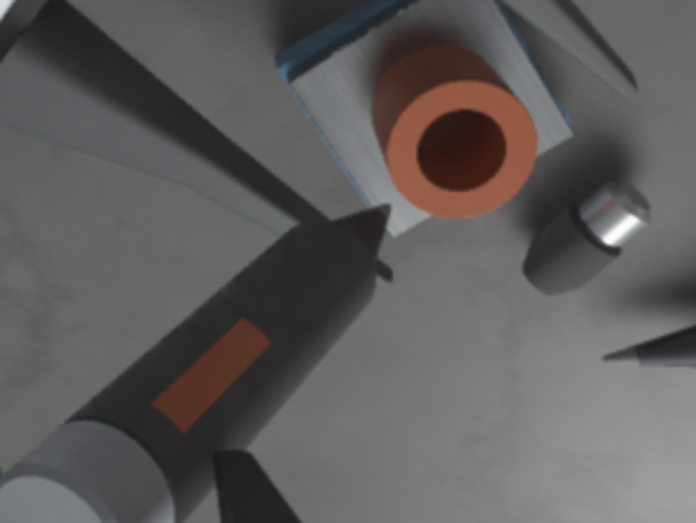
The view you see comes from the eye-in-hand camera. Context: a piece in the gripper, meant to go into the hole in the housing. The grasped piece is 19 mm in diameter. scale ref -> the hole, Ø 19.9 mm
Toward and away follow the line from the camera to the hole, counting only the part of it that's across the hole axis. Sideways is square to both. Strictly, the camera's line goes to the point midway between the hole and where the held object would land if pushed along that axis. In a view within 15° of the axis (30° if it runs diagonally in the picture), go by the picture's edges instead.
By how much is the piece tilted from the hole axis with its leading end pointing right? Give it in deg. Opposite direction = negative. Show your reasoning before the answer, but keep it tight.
Leading end at (387, 207)
50 mm back along its center line: (294, 301)
If it were straight, that would be at (426, 325)
The difference has a component of 111.6 px left
At about 6.21 px/mm, that's 111.6 / 6.21 = 18.0 mm
Its tail end leans asin(18.0 / 50) = 21° that way, so its leading end points right
So: 21
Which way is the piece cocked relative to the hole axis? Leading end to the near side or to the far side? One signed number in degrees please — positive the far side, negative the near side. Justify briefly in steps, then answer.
Leading end at (387, 207)
50 mm back along its center line: (294, 301)
If it were straight, that would be at (426, 325)
The difference has a component of 58.4 px to the near side
At about 5.55 px/mm, that's 58.4 / 5.55 = 10.5 mm
Its tail end leans asin(10.5 / 50) = 12° that way, so its leading end points to the far side
So: 12
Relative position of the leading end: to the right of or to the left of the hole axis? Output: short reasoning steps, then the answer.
Leading end at (387, 207), hole at (461, 151)
Gap along the axis ≈ 30.5 mm
Pushed straight in, it lands at (370, 157)
Its miss has a component of 85.1 px left
Scale that way ≈ 4.55 px/mm
Offset = 85.1 / 4.55 = 18.7 mm
So: left
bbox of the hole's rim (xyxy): [416, 108, 506, 191]
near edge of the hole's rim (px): (444, 113)
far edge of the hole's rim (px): (477, 188)
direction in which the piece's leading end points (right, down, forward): [0.50, -0.31, 0.81]
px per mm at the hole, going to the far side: 4.1
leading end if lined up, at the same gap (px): (489, 201)
